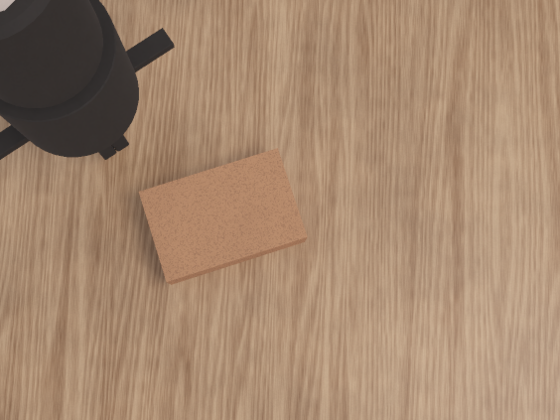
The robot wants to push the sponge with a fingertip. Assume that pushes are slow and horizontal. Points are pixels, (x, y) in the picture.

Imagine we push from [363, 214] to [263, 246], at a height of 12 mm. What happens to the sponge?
It slides, and turns clockwise by about 20° (seen from above).
